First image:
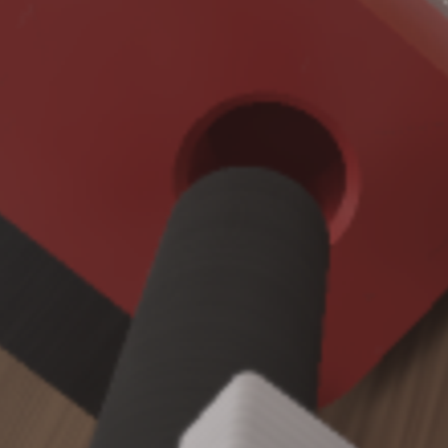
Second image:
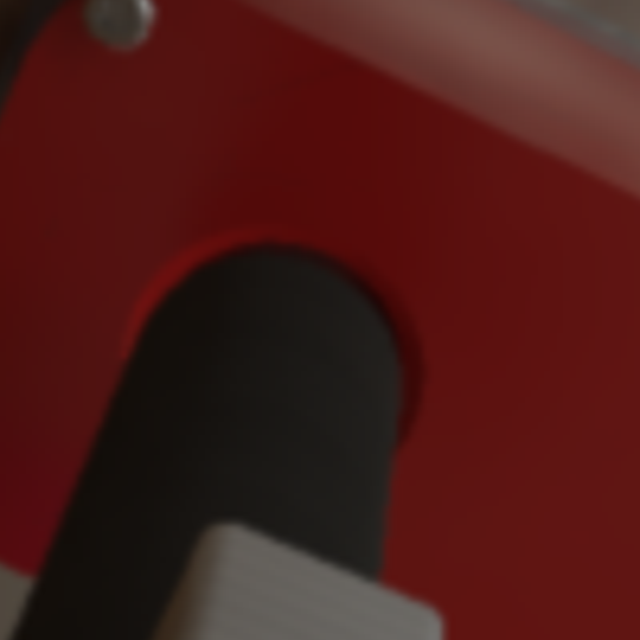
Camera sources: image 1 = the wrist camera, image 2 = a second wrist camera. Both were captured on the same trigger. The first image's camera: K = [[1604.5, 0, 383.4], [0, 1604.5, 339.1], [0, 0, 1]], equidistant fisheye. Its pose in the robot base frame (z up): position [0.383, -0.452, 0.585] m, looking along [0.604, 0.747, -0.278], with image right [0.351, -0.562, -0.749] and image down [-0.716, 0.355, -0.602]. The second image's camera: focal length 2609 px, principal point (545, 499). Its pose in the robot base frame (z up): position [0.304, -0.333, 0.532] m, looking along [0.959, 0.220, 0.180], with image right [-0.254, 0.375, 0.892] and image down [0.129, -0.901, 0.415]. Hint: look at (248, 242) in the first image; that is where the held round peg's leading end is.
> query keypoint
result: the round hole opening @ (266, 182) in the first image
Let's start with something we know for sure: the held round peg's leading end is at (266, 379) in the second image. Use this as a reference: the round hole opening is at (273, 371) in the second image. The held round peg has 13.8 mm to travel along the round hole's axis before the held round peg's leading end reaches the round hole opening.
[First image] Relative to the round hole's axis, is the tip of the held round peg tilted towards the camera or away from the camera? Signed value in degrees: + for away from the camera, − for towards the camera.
-2
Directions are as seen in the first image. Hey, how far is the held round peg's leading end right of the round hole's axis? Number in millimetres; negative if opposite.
-1.1
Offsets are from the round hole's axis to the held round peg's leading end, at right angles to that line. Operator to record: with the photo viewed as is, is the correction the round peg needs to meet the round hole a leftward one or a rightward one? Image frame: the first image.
Rightward
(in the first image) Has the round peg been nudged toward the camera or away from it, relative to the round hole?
Away from it
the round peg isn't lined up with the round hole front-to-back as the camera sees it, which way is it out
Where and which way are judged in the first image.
back, away from the camera
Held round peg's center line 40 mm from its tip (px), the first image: (219, 373)
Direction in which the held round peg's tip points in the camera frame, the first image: [0.00, -0.42, 0.91]
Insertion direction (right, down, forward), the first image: [-0.02, -0.40, 0.92]
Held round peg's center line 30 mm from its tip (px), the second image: (232, 513)
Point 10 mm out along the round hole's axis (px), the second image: (263, 411)
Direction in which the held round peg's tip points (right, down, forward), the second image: [-0.02, -0.36, 0.93]
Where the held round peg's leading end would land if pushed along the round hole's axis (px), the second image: (281, 325)
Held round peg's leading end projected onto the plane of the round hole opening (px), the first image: (254, 208)
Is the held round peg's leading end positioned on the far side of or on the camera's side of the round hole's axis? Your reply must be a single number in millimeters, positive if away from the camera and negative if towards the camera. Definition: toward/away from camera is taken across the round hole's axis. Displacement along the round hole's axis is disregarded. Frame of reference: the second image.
-4.3
